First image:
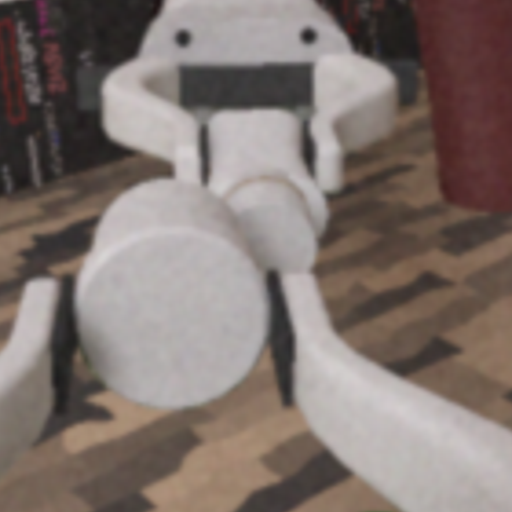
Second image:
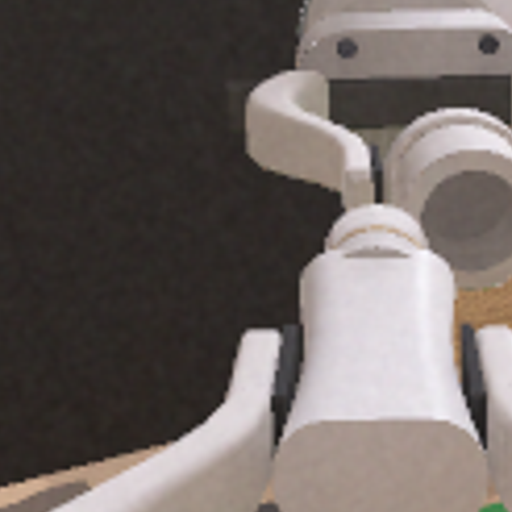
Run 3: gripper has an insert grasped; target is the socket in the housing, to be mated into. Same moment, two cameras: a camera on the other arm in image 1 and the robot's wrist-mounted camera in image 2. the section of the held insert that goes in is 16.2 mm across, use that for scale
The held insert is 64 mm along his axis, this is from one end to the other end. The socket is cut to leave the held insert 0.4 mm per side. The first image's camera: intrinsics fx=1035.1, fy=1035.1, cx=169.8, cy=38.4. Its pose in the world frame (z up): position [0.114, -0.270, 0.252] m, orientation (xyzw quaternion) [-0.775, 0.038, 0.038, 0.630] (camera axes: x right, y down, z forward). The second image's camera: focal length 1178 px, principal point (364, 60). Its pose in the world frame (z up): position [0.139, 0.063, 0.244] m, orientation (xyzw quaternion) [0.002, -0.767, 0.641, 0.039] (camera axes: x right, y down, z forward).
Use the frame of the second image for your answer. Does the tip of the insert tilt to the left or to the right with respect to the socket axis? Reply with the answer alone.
right
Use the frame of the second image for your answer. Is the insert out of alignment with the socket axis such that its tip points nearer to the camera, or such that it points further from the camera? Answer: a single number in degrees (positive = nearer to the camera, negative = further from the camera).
0
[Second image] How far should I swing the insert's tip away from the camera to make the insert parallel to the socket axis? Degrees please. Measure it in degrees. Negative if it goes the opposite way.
0
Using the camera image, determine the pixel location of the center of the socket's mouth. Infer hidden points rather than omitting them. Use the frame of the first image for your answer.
(170, 250)
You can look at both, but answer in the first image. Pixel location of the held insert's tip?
(268, 248)
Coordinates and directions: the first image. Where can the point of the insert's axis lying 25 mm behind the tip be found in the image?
(261, 197)
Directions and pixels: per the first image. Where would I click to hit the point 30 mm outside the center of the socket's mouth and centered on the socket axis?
(168, 185)
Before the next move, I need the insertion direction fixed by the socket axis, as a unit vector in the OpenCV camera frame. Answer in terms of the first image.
[0.01, 0.20, -0.98]
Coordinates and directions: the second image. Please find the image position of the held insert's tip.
(376, 252)
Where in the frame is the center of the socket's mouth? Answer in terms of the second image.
(473, 221)
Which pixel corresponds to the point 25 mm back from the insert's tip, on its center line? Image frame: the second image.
(377, 319)
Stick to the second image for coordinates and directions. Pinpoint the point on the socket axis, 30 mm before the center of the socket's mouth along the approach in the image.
(503, 291)
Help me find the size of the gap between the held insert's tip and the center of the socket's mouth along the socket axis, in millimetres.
5.9
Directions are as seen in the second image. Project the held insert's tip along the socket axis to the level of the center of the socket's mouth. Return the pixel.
(374, 240)
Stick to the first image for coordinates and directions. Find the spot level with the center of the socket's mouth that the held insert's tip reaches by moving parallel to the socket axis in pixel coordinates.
(272, 263)
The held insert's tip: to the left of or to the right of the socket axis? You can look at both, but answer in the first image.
right
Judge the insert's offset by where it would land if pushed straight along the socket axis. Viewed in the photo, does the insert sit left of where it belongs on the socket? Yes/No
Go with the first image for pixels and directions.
No
